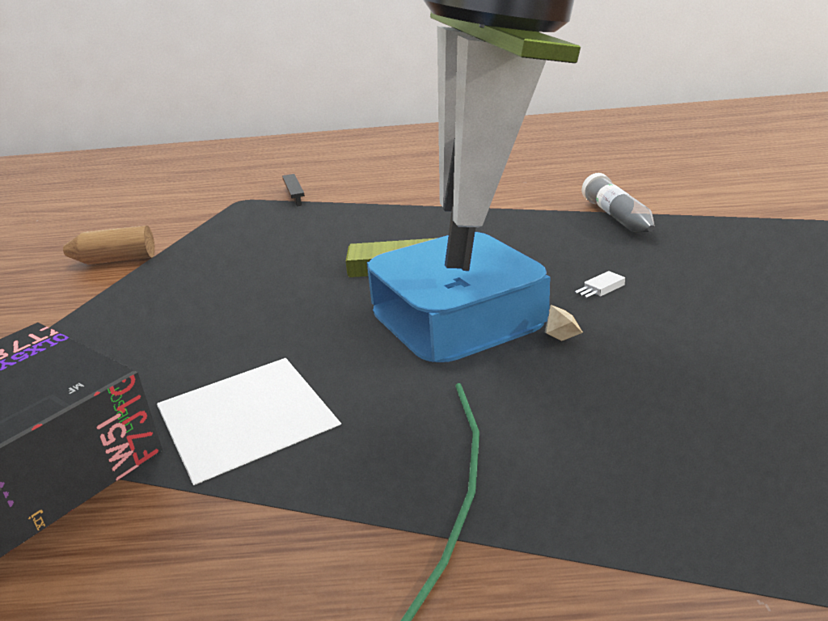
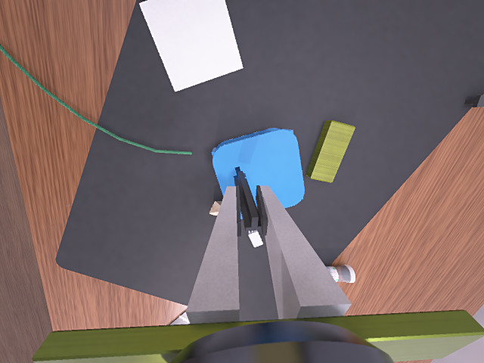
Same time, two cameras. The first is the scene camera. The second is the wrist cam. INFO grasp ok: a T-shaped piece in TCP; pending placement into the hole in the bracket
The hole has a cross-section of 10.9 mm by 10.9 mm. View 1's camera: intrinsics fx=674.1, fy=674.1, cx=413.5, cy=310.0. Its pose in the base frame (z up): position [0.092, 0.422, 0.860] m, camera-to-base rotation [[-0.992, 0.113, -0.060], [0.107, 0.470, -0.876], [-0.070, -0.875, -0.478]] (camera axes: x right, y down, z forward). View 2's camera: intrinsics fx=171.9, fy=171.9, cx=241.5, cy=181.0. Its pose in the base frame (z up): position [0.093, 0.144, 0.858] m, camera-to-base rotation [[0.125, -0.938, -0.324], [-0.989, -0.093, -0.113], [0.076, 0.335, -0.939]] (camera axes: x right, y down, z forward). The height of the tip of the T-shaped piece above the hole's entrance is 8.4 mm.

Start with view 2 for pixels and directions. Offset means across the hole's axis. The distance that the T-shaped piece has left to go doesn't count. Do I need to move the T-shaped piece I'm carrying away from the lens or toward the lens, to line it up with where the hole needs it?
I need to move it toward the lens.

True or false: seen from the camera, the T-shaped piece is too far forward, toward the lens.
False

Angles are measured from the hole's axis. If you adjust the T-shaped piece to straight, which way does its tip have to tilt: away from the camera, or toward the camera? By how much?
Away from the camera, 13 degrees

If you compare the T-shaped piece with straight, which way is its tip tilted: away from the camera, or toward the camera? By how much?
Toward the camera, 13 degrees

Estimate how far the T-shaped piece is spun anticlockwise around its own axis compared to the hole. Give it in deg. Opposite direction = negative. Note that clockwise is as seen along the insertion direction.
-15

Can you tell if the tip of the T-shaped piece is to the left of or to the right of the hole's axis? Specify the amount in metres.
right, 0.0007 m

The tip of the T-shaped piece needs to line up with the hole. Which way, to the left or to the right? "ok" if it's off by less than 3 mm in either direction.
ok
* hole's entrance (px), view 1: x=455, y=284
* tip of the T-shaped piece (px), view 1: x=455, y=267
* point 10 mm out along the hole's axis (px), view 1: x=454, y=265
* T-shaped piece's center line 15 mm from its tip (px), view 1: x=459, y=237
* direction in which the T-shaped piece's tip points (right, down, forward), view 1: [-0.11, 0.93, 0.36]
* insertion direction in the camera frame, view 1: [0.07, 0.88, 0.48]
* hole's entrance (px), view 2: x=238, y=172
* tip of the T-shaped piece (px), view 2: x=240, y=176
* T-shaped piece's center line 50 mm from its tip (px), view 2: x=252, y=218
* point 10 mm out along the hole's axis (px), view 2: x=239, y=176
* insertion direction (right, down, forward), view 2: [-0.08, -0.33, 0.94]
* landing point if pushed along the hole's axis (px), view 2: x=239, y=173
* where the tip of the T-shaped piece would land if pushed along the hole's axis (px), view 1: x=456, y=283
